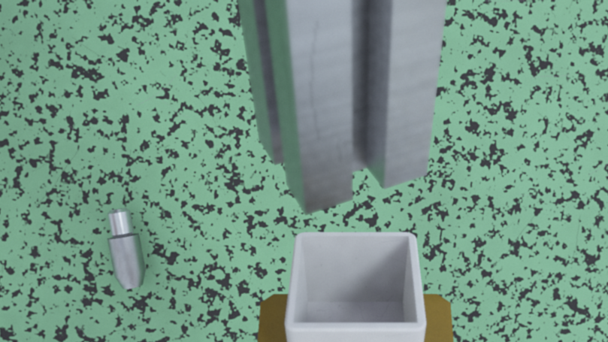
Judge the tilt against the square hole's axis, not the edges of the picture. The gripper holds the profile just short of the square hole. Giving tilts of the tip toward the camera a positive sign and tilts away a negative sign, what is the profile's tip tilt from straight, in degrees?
-2.1°

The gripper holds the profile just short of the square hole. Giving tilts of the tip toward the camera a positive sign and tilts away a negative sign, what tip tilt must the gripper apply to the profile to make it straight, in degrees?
+2.1°

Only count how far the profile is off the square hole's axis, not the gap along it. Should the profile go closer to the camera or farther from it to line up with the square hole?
Closer

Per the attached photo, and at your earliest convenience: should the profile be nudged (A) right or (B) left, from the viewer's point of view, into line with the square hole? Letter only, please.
A

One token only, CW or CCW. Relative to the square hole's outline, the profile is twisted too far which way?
CCW
